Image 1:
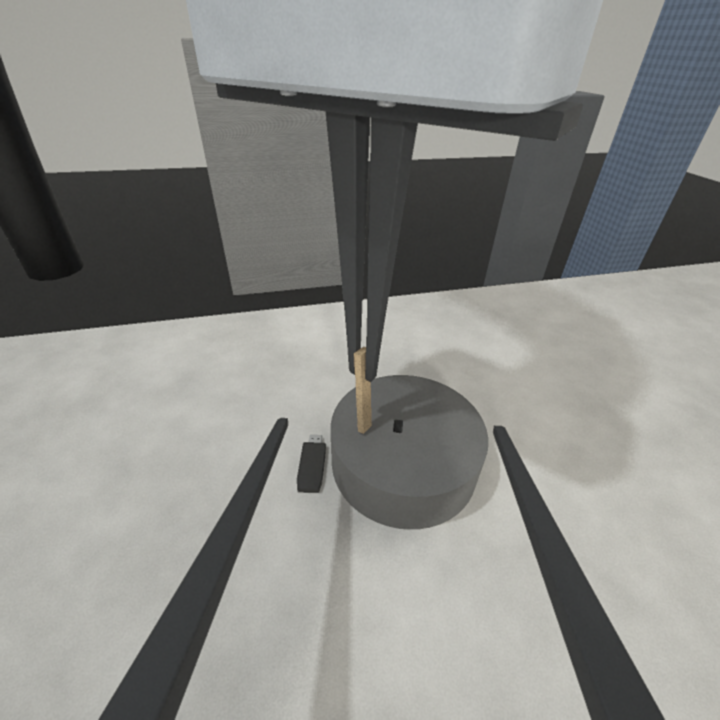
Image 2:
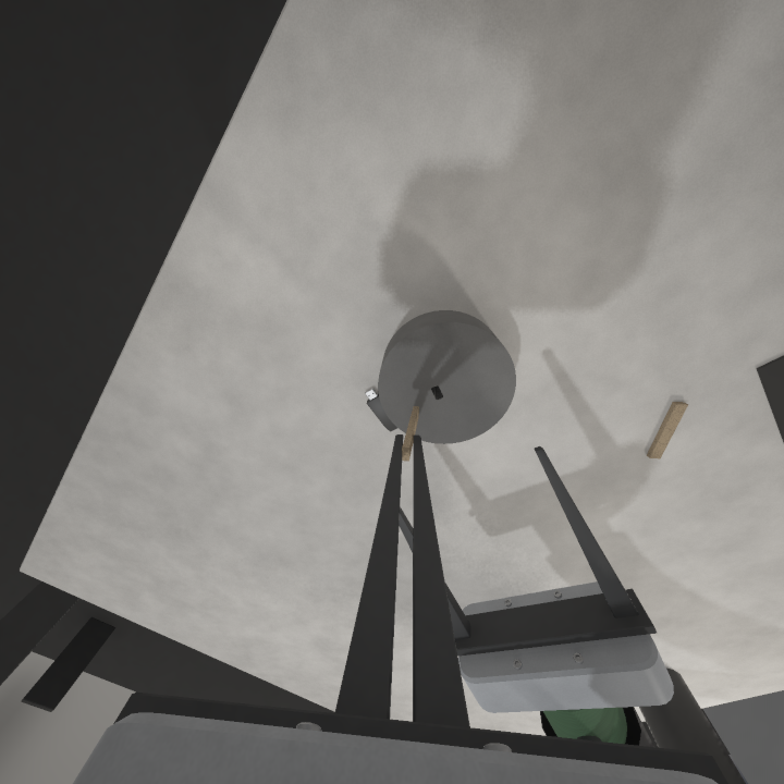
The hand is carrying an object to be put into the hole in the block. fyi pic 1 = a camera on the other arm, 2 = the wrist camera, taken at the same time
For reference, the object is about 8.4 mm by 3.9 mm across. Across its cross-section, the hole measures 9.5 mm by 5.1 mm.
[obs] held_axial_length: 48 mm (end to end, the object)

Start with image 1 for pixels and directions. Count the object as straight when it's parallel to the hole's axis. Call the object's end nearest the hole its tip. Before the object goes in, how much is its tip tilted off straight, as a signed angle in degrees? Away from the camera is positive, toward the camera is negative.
-7°

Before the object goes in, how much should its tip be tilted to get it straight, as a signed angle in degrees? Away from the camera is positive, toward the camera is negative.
+7°

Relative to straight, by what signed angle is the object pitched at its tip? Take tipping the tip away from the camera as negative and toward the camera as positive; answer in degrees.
+7°

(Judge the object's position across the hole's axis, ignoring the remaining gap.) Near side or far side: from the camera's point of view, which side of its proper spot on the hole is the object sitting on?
Near side

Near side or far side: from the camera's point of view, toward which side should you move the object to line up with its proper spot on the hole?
Far side

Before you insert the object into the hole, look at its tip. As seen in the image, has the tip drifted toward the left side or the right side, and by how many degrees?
The right side, 4 degrees

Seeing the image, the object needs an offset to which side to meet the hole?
The right

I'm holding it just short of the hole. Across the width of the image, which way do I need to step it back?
To the right.

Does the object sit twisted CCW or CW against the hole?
It sits twisted 25° CW.

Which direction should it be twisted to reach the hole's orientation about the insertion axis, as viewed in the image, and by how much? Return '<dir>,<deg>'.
counterclockwise,25

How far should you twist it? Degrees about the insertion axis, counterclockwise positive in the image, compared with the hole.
+25
